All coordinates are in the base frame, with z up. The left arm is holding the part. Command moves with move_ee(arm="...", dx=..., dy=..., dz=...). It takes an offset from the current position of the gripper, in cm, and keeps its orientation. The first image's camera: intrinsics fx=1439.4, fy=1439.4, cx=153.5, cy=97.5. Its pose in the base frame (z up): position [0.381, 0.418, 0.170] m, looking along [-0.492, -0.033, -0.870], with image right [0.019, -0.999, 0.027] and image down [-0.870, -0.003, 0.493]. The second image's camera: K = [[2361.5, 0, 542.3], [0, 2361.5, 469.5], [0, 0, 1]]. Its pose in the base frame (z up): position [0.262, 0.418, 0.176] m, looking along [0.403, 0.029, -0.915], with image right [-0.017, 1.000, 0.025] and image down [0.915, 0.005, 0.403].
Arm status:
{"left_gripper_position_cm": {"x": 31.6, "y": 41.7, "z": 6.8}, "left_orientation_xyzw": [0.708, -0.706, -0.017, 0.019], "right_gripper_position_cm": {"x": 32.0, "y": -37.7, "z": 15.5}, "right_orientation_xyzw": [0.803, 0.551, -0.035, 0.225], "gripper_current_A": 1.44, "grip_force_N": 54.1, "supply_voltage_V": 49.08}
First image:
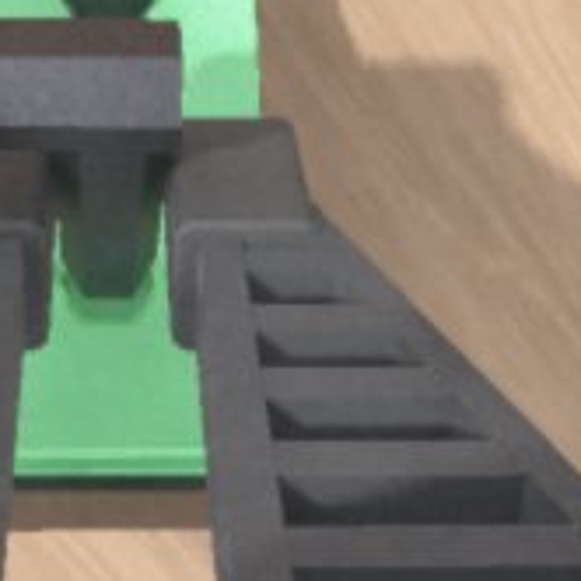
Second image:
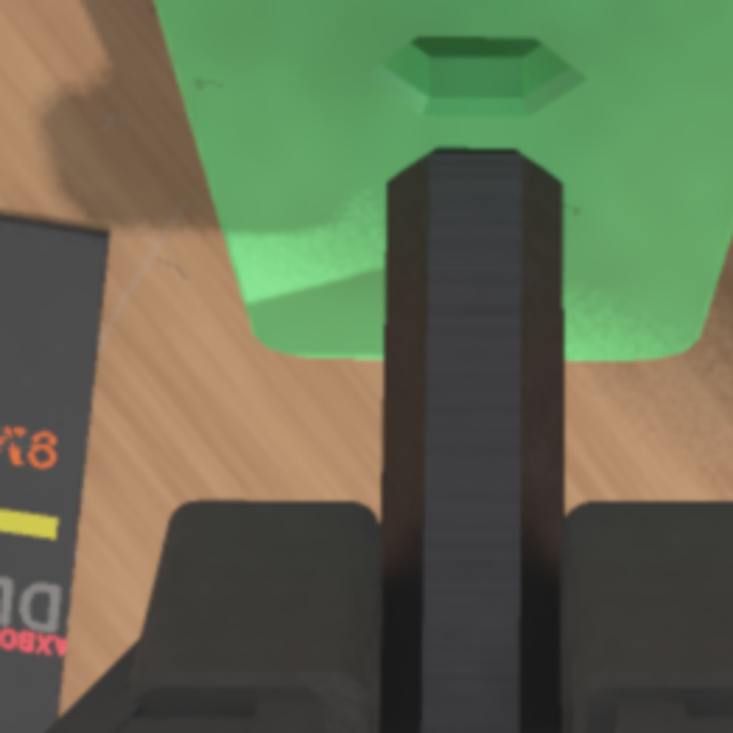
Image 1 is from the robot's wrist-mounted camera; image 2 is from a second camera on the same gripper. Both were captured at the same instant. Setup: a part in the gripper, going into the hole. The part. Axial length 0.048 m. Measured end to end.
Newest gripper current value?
1.44 A
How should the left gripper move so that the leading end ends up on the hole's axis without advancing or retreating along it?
move_ee(arm="left", dx=0.0, dy=0.0, dz=0.0)
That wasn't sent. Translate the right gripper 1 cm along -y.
move_ee(arm="right", dx=0.0, dy=-1.0, dz=0.0)
